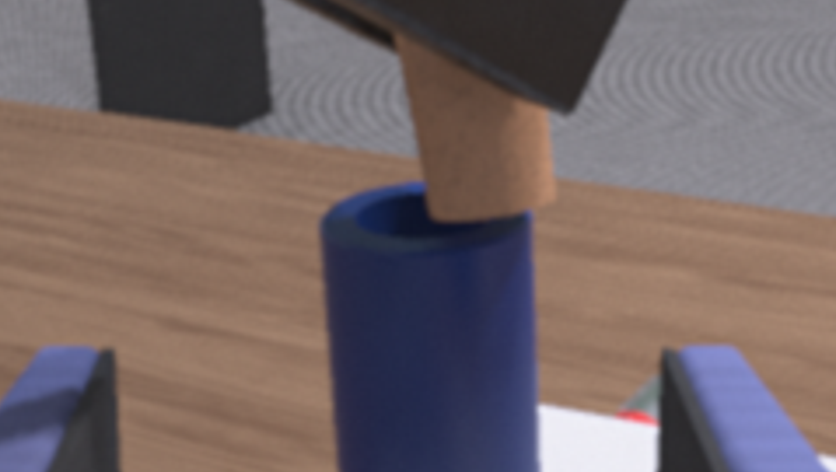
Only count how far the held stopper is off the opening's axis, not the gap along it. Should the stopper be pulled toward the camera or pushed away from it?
pushed
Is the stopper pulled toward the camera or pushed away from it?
pulled
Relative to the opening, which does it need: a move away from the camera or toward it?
away
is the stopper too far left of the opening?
no
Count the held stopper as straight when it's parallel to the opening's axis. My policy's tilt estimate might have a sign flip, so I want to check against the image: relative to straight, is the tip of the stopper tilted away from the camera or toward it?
The tip is tilted toward the camera.
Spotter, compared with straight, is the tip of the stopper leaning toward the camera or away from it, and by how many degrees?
Toward the camera, 10°
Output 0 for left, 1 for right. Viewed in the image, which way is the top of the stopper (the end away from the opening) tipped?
0
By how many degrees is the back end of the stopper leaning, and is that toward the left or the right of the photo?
6°, toward the left.
